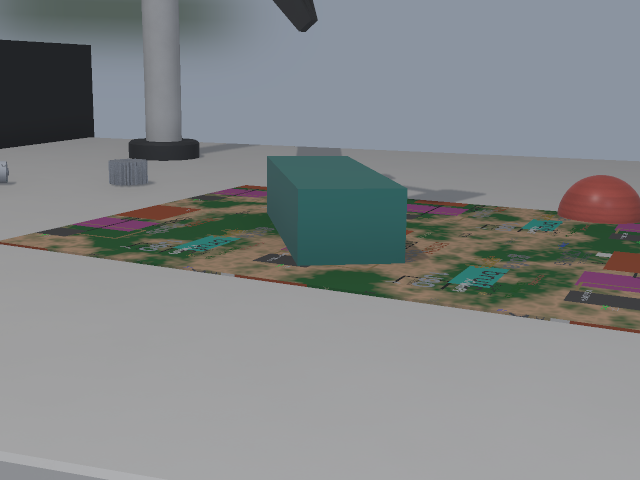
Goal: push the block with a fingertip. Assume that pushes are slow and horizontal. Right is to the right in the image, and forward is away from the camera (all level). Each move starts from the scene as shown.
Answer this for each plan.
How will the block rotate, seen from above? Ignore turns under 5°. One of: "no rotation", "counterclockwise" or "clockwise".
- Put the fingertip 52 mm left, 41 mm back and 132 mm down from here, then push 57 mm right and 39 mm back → clockwise
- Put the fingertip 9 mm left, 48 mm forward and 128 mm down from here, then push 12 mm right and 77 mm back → no rotation
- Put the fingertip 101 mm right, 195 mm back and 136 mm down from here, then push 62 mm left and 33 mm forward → clockwise
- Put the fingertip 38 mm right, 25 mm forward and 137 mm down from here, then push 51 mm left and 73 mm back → counterclockwise
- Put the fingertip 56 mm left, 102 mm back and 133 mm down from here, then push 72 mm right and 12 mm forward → no rotation
